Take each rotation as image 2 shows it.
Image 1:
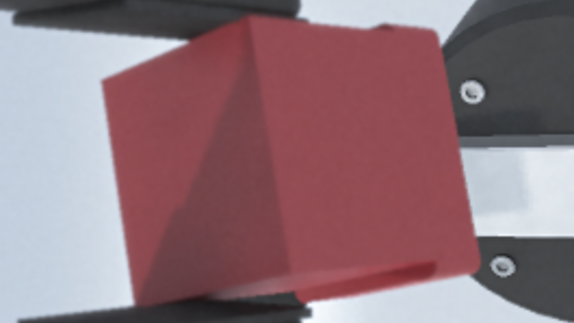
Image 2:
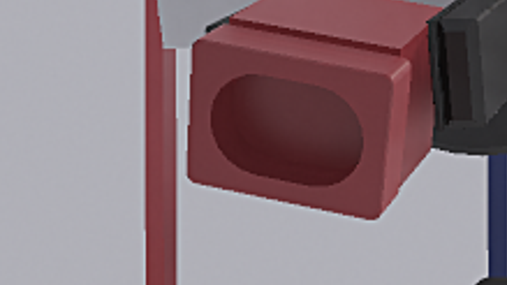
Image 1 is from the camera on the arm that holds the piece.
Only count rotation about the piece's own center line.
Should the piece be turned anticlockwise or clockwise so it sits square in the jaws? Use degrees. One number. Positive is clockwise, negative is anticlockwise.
-12
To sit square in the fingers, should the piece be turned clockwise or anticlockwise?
anticlockwise
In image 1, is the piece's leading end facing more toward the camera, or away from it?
away
